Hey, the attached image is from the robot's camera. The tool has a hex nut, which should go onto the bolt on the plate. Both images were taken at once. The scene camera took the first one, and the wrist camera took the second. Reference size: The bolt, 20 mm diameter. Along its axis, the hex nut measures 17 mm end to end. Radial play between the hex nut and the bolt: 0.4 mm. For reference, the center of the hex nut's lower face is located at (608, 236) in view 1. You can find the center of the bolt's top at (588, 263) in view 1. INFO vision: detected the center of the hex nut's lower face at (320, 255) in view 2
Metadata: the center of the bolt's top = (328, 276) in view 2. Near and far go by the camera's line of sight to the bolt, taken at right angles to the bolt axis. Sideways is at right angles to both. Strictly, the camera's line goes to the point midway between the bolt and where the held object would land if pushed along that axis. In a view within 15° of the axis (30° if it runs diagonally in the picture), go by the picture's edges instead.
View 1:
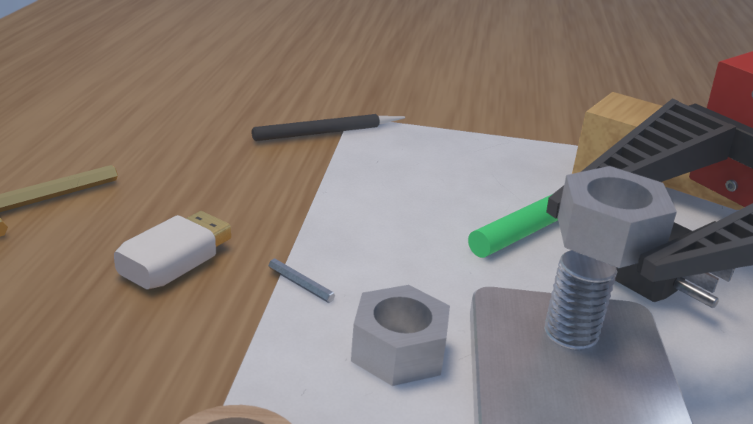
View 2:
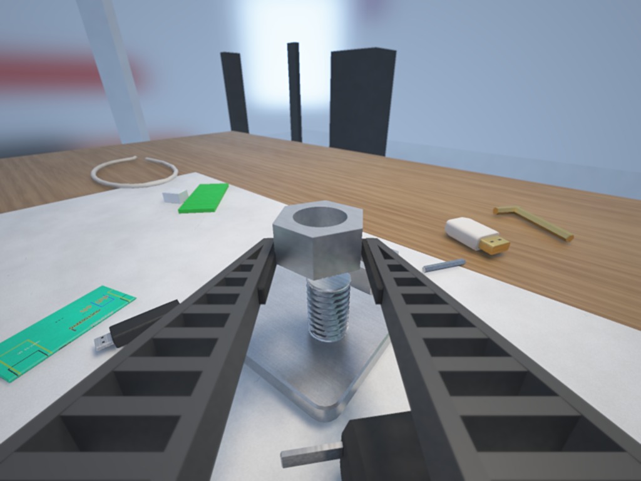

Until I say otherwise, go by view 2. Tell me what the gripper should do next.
Shift the hex nut 3.6 mm to the right and 2.3 mm away from the viewer. Then guide it straight on.
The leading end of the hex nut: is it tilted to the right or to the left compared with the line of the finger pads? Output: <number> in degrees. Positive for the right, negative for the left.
0
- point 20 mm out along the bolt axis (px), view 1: (601, 213)
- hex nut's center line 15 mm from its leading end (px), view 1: (618, 198)
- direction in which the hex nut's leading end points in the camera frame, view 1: [-0.05, 0.85, 0.52]
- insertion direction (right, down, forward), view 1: [-0.08, 0.86, 0.50]
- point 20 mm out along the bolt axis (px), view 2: (329, 235)
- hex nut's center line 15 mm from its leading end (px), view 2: (320, 220)
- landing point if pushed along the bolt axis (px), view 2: (320, 279)
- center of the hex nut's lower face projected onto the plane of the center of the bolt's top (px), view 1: (601, 267)
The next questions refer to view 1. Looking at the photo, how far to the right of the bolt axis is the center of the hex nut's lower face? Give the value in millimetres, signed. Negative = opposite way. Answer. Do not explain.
4.3
